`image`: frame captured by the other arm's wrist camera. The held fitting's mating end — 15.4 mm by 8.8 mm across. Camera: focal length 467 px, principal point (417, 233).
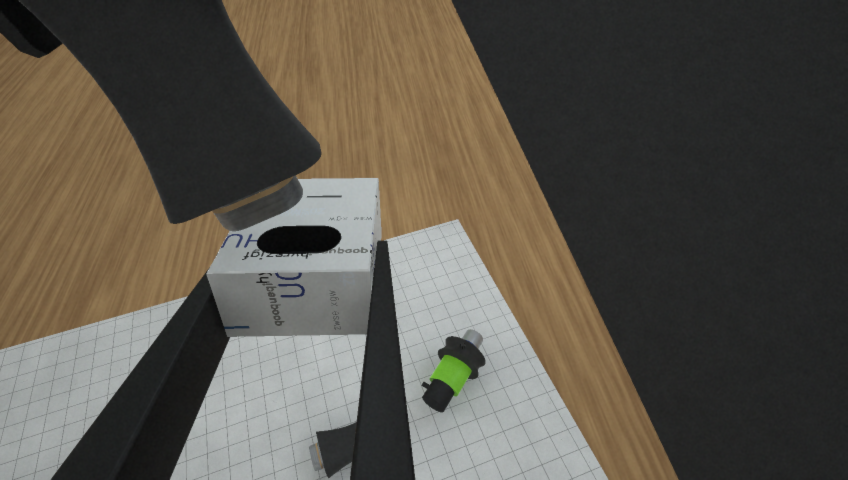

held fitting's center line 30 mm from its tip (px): (160, 42)
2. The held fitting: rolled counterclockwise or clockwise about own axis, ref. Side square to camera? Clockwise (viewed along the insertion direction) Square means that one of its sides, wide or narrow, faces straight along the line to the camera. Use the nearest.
clockwise
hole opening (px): (299, 239)
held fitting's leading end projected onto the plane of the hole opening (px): (272, 243)
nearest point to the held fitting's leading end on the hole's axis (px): (293, 205)
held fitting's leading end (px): (265, 209)
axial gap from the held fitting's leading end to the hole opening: 7.5 mm
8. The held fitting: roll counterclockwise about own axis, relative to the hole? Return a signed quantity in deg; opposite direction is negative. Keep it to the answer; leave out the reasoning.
13.2
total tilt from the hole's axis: 18.4 degrees
